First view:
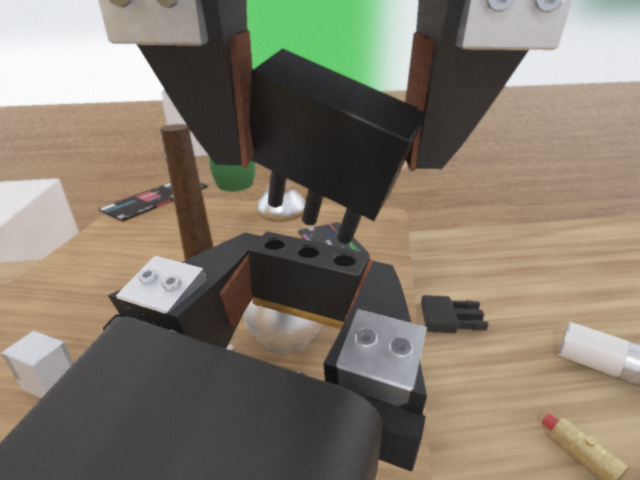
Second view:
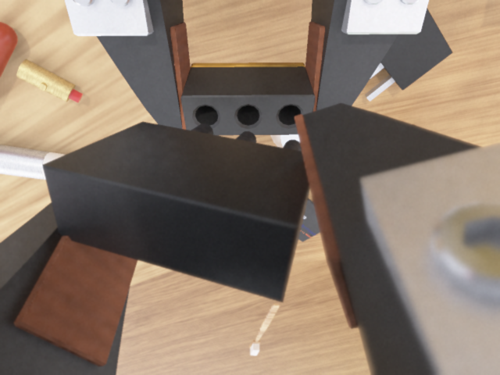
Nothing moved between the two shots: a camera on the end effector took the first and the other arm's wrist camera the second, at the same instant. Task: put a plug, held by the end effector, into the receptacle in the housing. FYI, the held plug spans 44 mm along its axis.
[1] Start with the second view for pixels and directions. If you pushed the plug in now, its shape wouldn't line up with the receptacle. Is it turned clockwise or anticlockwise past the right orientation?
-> It's turned clockwise past it.

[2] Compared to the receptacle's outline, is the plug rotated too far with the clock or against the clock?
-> with

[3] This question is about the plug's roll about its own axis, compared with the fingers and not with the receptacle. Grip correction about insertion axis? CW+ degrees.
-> -25°

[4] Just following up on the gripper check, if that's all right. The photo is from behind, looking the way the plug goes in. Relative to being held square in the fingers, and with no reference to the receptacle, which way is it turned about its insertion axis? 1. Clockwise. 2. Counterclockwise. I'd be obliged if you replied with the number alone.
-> 1

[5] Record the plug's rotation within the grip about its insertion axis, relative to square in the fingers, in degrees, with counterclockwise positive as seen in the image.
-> -25°

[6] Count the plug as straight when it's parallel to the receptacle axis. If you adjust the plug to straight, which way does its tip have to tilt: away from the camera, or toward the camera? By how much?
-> Toward the camera, 17 degrees

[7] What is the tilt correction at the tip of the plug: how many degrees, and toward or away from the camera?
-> 17° toward the camera

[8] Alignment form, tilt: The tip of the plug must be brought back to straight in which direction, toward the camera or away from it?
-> The tip must be brought back 17° toward the camera.

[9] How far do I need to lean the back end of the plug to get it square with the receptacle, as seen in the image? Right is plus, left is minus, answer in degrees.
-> 16°
